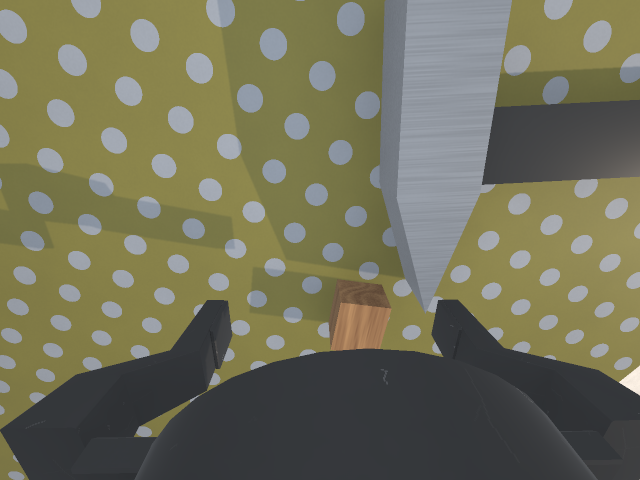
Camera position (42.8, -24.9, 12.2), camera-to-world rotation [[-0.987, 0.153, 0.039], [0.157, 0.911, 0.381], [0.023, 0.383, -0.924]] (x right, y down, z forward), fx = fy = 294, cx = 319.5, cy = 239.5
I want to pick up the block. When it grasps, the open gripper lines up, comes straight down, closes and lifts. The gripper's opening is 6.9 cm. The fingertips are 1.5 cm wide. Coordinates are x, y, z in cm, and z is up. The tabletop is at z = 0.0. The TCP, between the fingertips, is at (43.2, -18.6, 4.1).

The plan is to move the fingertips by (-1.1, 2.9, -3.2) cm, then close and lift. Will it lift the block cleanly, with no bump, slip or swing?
Yes.

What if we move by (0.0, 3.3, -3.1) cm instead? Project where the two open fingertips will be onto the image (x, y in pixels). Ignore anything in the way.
(266, 334) and (410, 333)

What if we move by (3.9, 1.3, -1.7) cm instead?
(156, 331) and (324, 330)

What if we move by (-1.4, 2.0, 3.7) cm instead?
(270, 474) and (548, 469)

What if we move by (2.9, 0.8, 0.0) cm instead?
(155, 347) and (352, 346)
